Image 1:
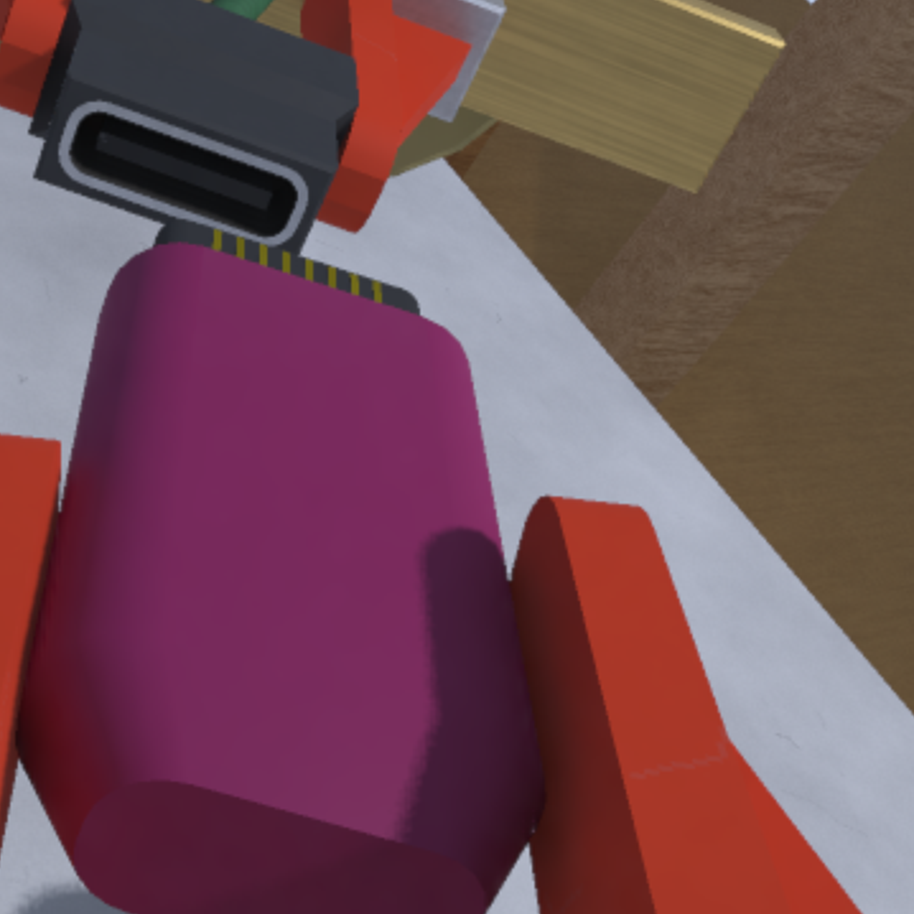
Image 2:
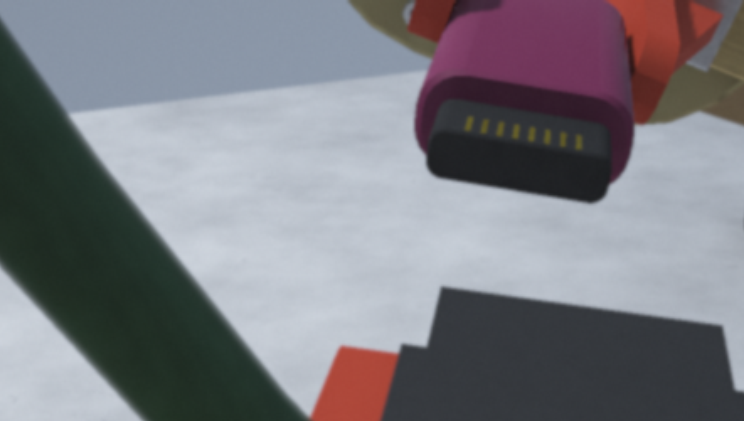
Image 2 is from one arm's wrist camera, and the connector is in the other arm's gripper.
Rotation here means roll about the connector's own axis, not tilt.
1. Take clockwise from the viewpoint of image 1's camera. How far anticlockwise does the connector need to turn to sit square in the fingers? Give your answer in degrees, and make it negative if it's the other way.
+12.4
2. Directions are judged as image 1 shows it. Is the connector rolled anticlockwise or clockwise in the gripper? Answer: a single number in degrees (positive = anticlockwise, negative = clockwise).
-12.4
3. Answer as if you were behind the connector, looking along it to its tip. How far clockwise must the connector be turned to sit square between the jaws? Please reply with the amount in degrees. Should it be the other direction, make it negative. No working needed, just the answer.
-12.4
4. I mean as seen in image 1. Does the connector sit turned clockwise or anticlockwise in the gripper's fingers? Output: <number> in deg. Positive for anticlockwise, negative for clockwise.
-12.4
